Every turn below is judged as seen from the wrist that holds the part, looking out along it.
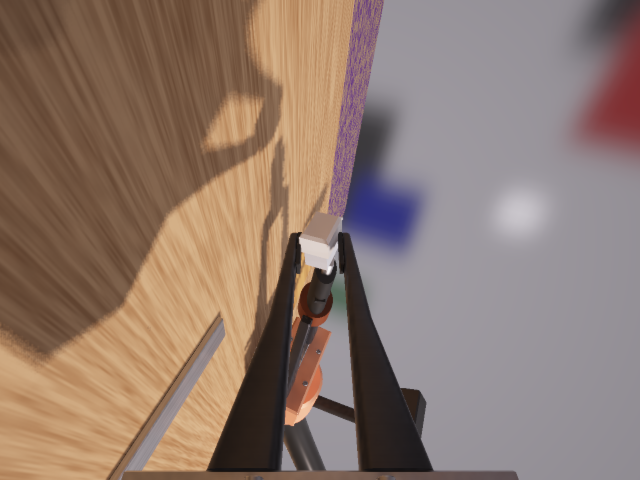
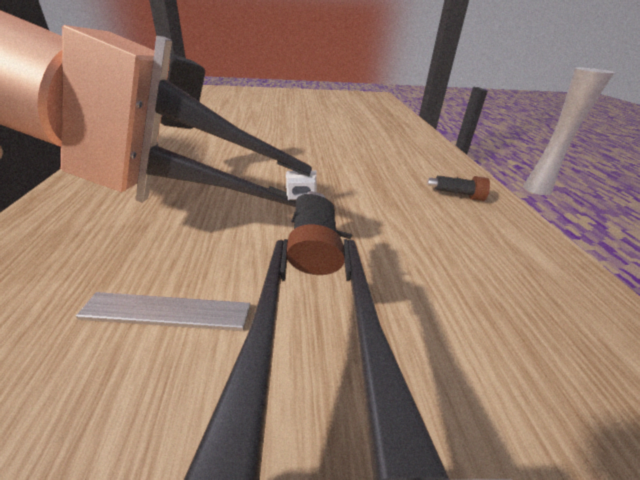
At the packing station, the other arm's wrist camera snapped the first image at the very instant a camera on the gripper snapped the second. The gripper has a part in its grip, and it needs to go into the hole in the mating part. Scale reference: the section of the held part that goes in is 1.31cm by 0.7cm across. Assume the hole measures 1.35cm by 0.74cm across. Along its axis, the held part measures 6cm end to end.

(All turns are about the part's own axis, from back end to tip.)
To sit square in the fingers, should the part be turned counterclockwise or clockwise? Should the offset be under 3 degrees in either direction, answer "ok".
counterclockwise
